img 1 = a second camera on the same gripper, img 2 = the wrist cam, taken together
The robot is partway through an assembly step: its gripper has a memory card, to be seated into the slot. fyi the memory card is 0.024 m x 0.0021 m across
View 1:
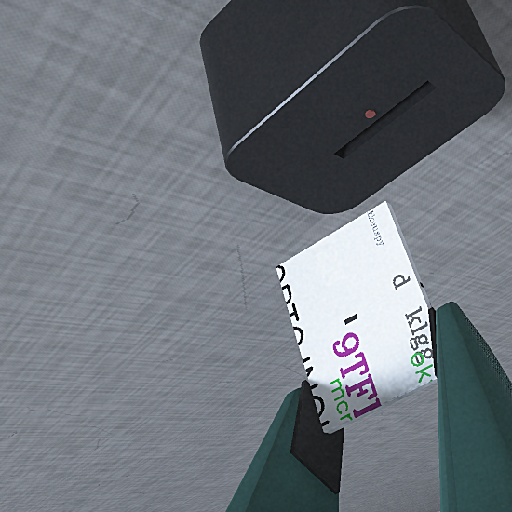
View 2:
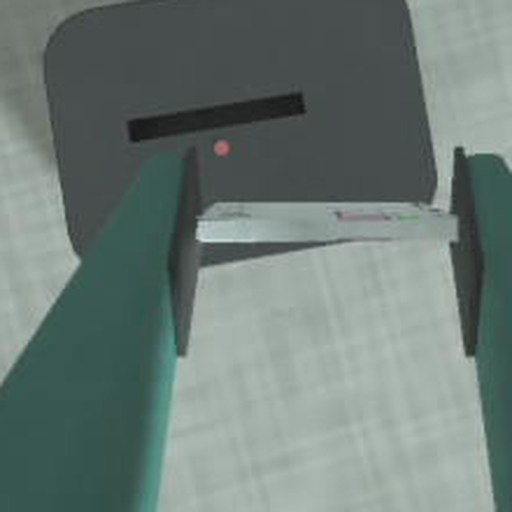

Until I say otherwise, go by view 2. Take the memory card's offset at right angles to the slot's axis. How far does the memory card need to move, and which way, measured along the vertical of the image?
11.3 mm toward the top

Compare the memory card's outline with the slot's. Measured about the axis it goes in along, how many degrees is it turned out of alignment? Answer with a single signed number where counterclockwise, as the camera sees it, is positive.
-9 degrees

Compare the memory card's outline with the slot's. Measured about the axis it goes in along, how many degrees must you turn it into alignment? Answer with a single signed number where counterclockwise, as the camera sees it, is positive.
+9 degrees

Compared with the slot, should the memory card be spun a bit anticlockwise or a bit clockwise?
anticlockwise

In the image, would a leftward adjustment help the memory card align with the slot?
Yes

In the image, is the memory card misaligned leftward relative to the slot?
No

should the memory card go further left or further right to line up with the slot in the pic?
further left

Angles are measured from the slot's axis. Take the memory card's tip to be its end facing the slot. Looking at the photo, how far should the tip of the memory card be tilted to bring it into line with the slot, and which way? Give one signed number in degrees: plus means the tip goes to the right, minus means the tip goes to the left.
-2°

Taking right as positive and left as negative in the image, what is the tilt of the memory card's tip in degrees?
2°
